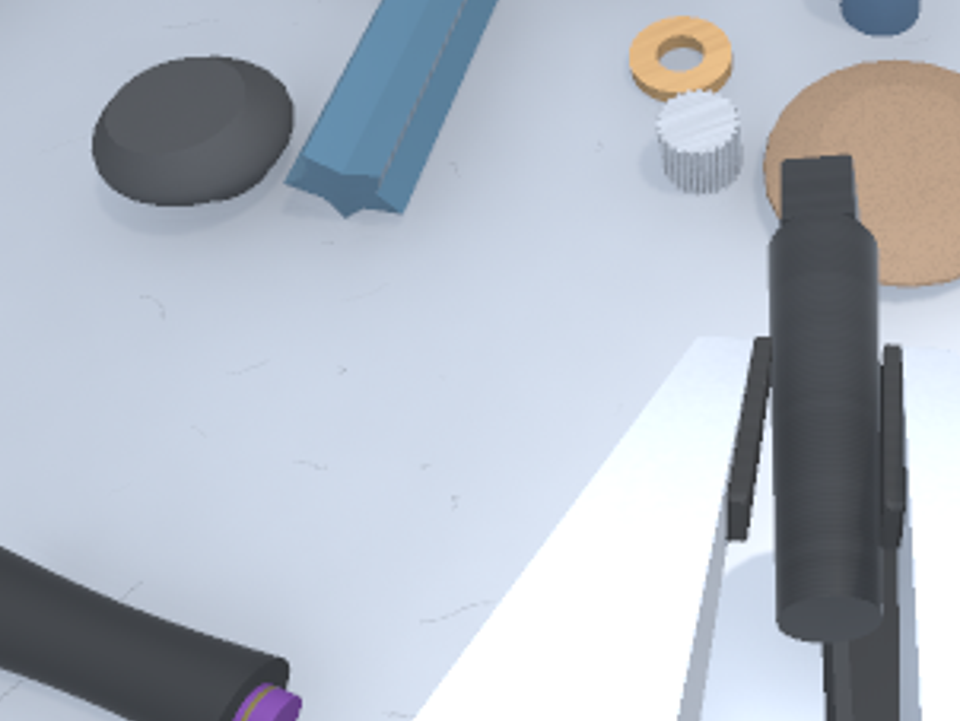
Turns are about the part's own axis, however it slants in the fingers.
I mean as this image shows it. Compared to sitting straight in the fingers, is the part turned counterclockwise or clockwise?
Counterclockwise
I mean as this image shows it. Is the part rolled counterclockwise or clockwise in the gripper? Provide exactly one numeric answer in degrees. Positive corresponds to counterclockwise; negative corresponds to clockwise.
8.5
